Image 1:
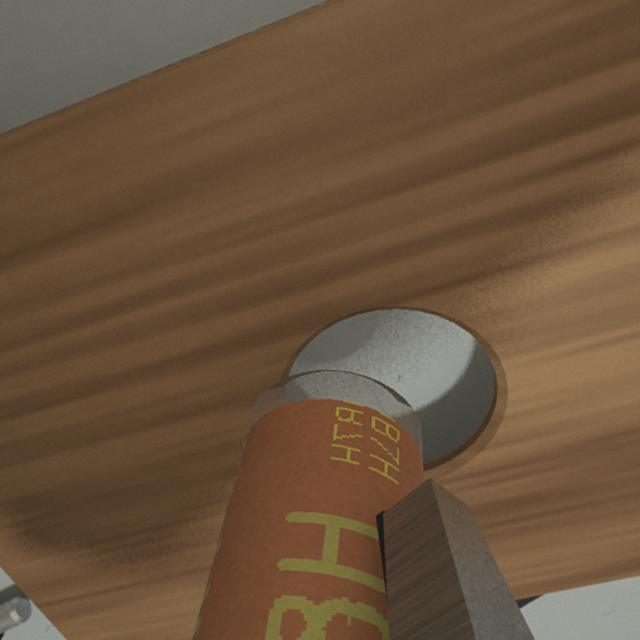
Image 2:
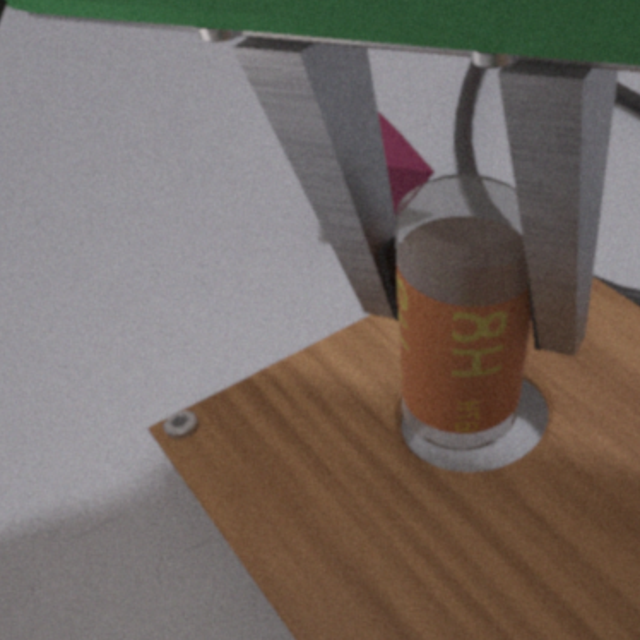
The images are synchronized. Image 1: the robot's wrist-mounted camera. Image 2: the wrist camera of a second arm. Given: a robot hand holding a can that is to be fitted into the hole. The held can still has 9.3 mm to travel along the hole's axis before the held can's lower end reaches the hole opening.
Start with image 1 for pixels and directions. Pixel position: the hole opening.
(390, 405)

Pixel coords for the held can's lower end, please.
(336, 422)

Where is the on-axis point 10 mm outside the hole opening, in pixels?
(397, 453)

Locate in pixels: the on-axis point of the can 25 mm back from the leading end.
(314, 609)

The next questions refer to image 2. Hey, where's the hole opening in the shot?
(474, 410)

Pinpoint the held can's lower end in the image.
(460, 411)

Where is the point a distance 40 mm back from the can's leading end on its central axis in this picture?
(469, 240)

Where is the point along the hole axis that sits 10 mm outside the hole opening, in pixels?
(470, 375)

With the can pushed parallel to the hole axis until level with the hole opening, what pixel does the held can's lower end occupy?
(465, 443)

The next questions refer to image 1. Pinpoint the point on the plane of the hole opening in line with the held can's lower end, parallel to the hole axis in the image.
(335, 378)

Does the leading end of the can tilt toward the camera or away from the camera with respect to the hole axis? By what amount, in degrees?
Toward, 6 deg

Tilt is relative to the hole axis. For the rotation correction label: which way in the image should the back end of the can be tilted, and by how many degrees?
Right, 6°

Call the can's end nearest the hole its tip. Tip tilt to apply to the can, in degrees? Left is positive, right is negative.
+6°

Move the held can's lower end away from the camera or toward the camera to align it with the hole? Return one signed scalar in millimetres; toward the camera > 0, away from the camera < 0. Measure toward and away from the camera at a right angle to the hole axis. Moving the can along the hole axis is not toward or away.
-5

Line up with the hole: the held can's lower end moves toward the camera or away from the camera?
Away
